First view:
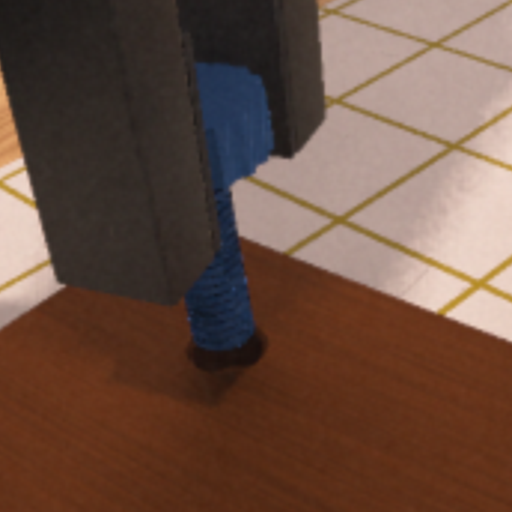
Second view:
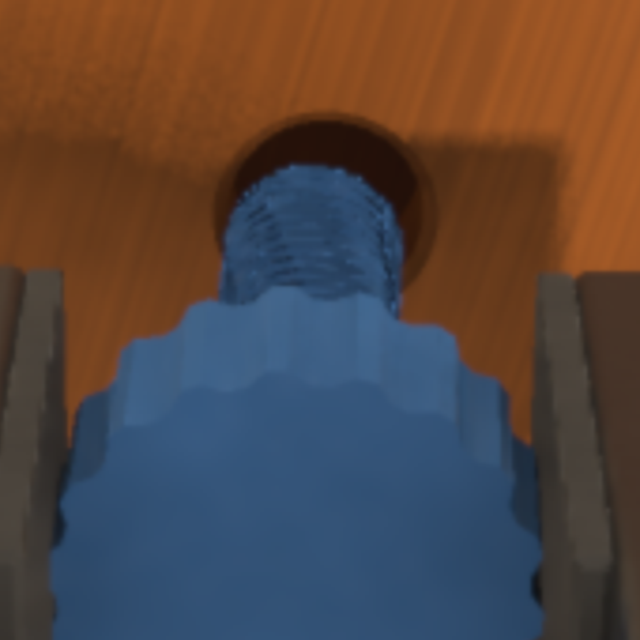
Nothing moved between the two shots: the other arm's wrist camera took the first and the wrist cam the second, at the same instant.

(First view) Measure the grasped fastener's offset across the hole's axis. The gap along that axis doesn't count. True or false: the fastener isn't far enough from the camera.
False

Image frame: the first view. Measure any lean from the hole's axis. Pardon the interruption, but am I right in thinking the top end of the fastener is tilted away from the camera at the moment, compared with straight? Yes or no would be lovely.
Yes
